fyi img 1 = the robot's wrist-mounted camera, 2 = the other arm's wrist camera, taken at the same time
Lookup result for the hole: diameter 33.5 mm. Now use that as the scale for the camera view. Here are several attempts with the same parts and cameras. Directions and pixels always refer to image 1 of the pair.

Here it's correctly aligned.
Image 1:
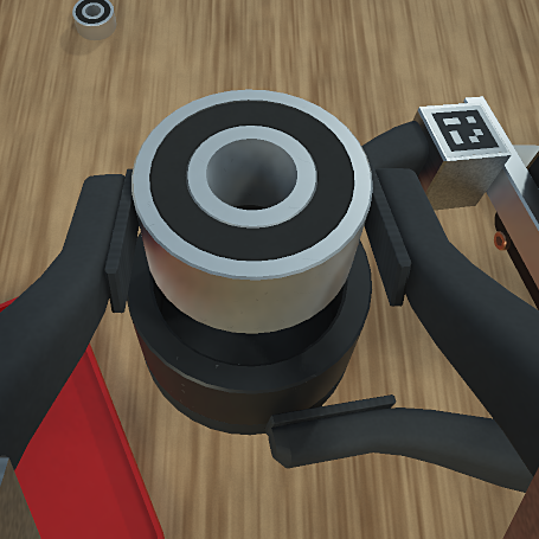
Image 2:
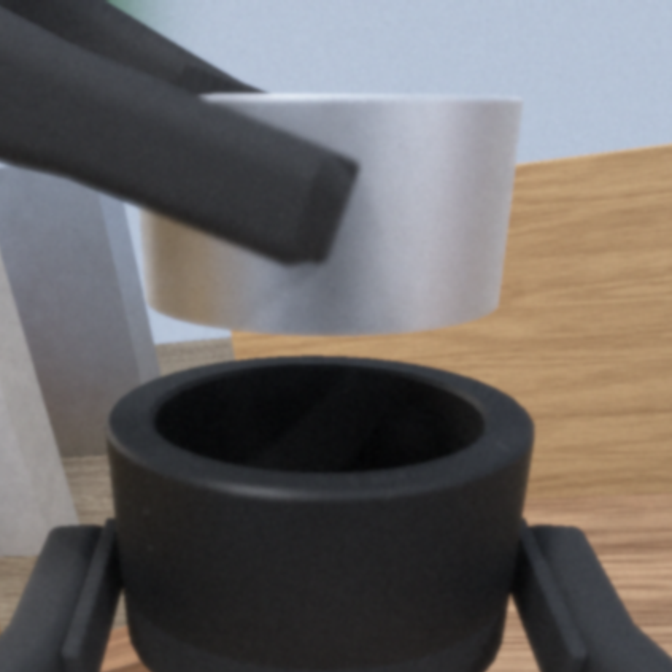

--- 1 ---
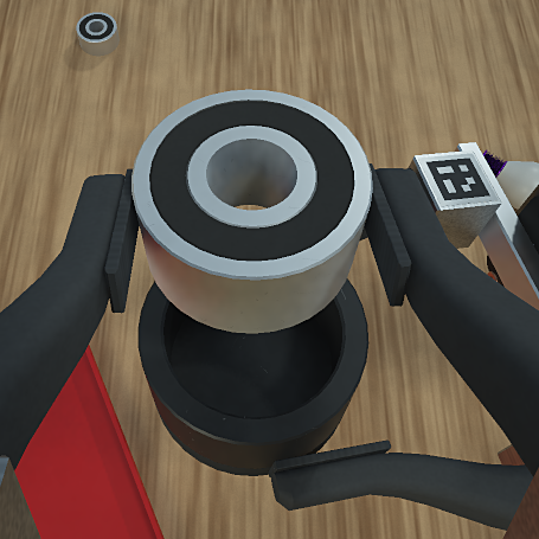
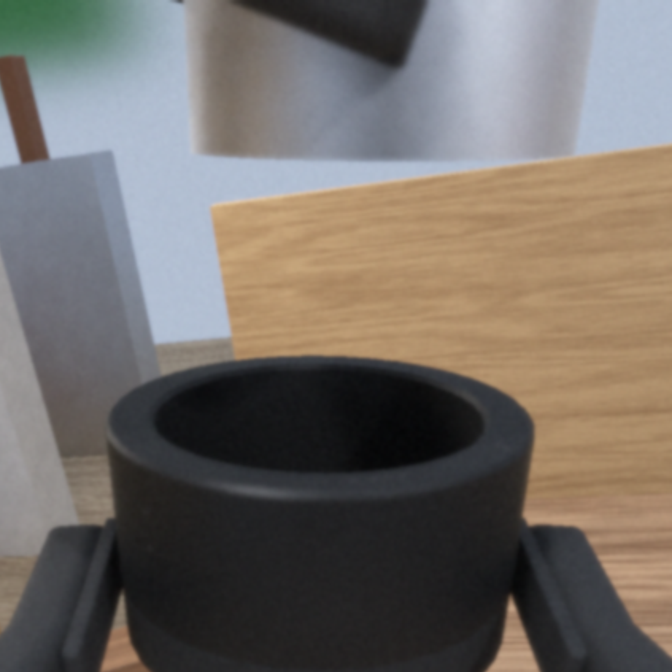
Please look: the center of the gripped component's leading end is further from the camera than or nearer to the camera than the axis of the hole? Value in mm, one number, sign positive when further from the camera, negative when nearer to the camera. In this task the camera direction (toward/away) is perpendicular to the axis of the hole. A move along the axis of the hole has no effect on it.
+4.7
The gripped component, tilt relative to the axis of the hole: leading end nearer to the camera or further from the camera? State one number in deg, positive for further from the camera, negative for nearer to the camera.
0
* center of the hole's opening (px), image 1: (252, 326)
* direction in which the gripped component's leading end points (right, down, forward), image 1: [0.01, 0.57, 0.82]
